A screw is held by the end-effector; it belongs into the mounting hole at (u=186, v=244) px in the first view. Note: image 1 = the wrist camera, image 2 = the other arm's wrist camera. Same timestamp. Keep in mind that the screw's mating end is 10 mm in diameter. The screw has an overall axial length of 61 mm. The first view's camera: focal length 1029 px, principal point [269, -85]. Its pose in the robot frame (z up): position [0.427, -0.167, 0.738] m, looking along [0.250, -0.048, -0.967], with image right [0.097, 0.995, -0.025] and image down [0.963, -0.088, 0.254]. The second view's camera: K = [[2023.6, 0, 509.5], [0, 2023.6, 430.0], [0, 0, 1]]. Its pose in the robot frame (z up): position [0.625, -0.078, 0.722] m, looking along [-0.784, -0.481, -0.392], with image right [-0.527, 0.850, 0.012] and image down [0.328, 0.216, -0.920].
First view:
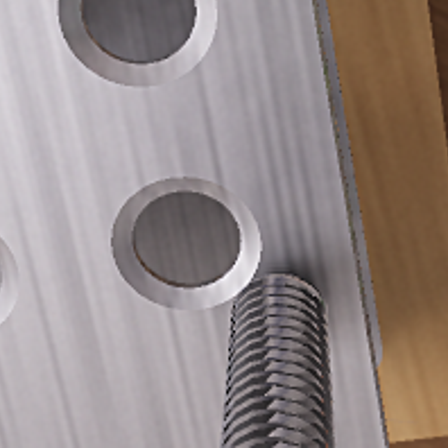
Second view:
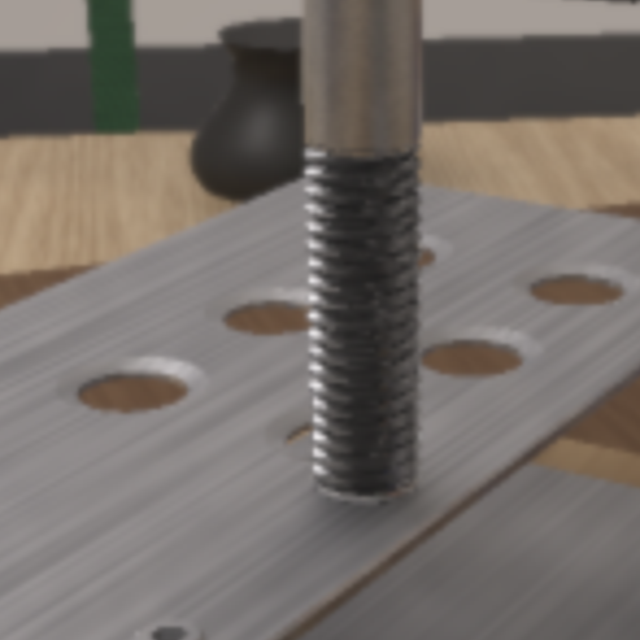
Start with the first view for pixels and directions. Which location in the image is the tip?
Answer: [279, 313]
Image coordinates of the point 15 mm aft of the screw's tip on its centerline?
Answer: [277, 419]
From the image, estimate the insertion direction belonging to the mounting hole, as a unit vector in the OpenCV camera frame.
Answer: [0.02, -0.25, 0.97]
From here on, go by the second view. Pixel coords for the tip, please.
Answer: [365, 482]
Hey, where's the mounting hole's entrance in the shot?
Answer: [343, 432]
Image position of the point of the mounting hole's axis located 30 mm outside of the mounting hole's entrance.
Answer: [336, 121]
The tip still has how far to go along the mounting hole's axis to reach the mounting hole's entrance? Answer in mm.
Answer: 0.2 mm
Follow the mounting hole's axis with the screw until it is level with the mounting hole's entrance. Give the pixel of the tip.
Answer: [365, 484]
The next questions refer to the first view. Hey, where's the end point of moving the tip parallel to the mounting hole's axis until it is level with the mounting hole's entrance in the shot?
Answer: [279, 312]
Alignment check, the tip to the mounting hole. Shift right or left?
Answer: Left
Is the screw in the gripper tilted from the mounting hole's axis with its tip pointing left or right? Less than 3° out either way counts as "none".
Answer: none
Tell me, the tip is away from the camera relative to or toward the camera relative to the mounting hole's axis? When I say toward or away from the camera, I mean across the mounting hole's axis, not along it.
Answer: Away
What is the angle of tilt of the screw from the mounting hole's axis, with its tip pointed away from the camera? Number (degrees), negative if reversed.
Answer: 0
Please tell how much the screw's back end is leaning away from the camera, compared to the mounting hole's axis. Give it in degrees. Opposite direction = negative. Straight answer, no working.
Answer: 0
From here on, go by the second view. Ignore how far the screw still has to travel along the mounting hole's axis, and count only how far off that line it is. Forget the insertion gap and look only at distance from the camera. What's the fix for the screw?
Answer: Move it away from the camera.
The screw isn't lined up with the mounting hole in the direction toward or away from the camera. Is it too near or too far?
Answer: Too near
